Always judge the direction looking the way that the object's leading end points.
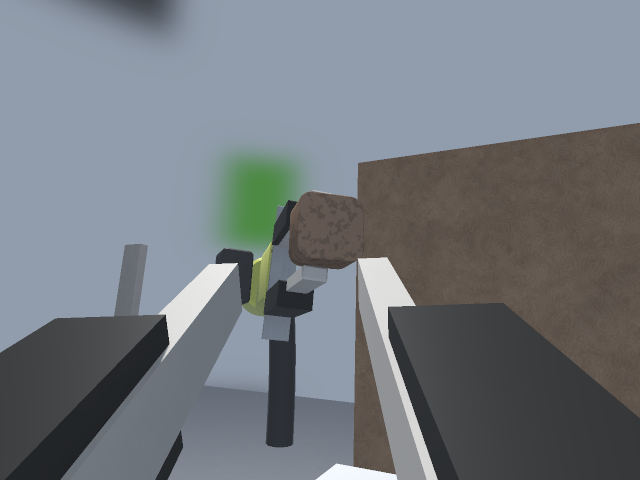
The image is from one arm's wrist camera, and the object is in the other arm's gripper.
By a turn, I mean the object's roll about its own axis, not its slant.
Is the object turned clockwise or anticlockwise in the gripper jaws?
clockwise
